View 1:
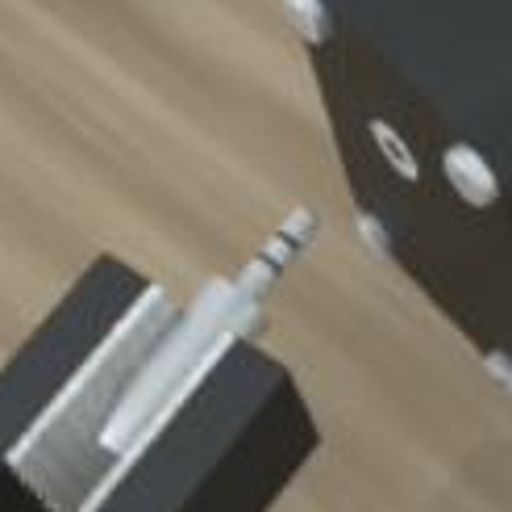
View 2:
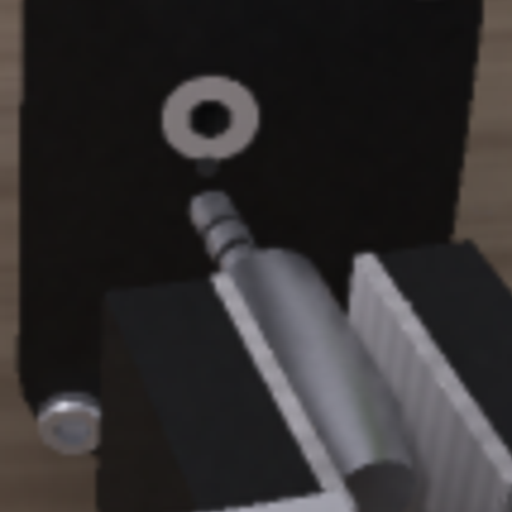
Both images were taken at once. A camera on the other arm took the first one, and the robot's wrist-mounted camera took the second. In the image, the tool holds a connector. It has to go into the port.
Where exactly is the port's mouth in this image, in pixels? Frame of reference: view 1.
(395, 150)
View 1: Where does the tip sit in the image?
(310, 214)
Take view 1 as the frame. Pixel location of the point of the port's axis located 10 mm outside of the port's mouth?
(330, 199)
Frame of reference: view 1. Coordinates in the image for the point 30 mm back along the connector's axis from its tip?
(151, 406)
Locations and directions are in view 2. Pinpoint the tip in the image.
(208, 205)
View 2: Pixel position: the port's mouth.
(210, 118)
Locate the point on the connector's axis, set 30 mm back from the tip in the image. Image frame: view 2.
(335, 431)
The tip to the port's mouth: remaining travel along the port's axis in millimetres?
12.9 mm
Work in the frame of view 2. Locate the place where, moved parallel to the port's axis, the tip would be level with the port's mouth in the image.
(202, 128)
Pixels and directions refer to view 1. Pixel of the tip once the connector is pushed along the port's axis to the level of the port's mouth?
(392, 151)
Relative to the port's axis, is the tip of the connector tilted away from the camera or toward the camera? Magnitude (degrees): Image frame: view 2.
toward, 2°
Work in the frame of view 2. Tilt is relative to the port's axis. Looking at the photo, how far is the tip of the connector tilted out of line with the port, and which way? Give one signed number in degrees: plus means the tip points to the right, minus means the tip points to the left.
-15°
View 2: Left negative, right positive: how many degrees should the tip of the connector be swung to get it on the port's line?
15°
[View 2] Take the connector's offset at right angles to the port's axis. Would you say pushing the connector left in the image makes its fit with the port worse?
Yes
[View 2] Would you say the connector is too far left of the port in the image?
Yes
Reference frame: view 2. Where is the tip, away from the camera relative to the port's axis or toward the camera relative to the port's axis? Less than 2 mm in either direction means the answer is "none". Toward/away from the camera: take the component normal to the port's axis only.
none
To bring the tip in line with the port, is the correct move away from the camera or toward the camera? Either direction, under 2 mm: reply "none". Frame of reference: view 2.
none
